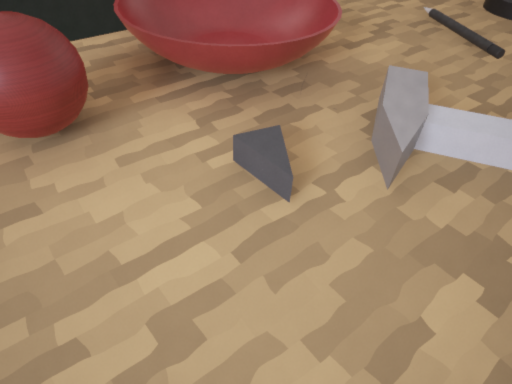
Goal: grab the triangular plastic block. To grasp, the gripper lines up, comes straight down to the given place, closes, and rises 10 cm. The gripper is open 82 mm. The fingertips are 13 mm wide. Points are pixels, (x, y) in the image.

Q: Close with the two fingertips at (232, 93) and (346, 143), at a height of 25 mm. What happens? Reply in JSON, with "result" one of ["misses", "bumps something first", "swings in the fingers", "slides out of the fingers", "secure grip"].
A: {"result": "misses"}
